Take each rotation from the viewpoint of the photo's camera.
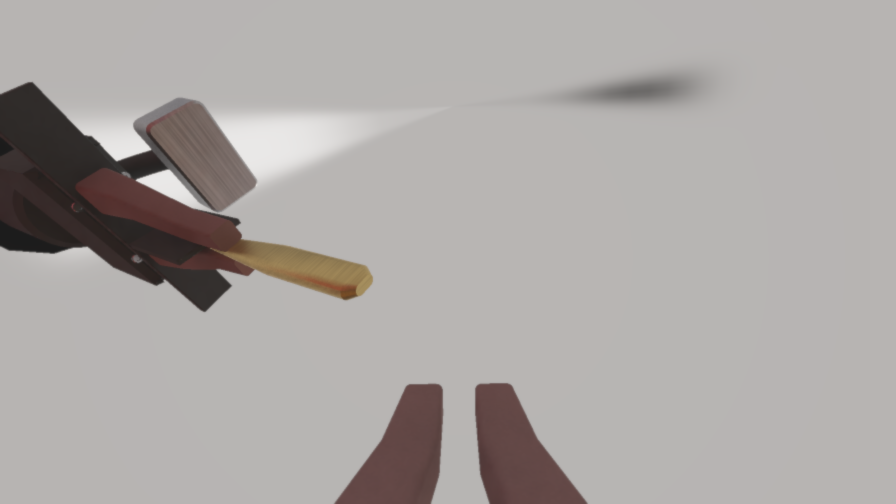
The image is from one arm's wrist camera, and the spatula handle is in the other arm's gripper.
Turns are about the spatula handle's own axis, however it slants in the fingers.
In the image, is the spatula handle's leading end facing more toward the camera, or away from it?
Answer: toward

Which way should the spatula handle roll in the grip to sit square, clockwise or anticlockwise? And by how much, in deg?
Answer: 6.6° anticlockwise

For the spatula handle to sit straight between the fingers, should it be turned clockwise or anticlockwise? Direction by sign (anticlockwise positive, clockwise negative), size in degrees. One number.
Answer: 6.6
